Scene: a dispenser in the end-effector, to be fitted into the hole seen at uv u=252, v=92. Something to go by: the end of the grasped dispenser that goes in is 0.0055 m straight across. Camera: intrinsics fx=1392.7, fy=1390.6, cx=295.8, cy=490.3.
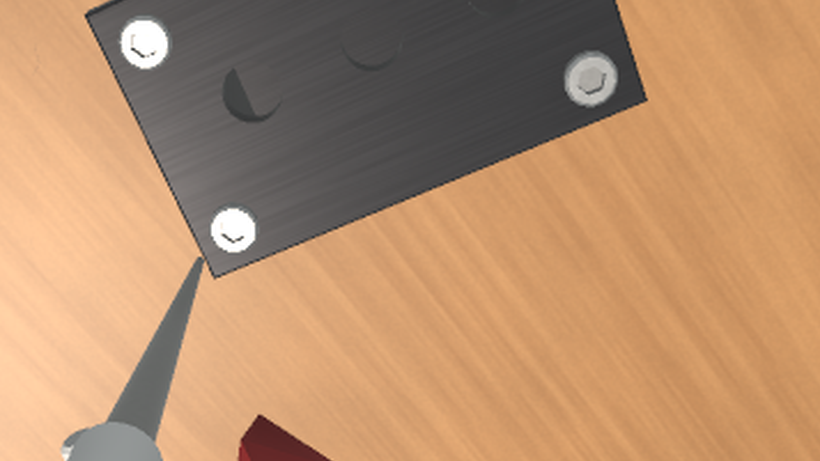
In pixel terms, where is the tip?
(200, 261)
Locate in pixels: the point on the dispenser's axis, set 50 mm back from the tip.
(127, 439)
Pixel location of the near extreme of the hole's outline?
(260, 63)
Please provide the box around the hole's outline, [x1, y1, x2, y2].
[221, 61, 282, 123]
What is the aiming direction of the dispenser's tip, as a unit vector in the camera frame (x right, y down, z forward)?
[0.08, -0.48, 0.87]
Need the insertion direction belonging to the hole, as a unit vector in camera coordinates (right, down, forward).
[0.04, -0.48, 0.87]
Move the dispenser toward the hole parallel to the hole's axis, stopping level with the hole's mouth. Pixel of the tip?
(201, 256)
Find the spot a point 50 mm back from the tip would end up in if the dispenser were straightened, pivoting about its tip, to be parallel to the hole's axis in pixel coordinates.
(147, 440)
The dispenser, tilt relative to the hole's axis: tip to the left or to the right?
Right
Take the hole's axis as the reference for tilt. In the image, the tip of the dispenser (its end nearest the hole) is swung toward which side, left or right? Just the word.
right
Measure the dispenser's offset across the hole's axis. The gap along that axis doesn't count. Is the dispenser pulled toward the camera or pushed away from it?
pushed
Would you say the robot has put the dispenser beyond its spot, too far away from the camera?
Yes
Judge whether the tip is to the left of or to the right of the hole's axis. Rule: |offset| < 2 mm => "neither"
neither
